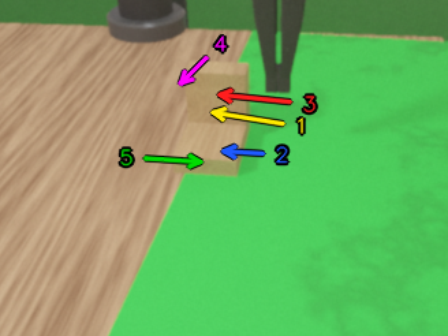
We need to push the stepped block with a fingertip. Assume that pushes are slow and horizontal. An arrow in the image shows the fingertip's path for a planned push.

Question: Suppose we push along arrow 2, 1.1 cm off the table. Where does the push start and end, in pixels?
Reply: From (262, 153) to (224, 151)

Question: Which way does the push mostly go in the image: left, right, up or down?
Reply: left

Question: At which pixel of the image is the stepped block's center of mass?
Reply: (216, 117)

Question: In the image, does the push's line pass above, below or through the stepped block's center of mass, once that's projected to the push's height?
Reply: Below it

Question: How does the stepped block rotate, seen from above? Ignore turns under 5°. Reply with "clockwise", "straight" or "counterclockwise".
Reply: clockwise
